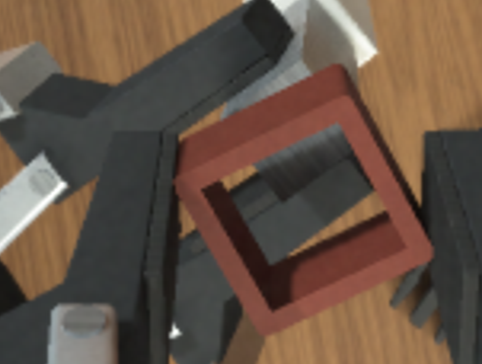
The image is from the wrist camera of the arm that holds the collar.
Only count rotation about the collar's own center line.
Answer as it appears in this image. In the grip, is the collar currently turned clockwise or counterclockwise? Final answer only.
Counterclockwise
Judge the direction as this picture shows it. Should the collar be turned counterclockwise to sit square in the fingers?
No
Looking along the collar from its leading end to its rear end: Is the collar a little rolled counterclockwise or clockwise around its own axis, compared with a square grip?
Clockwise
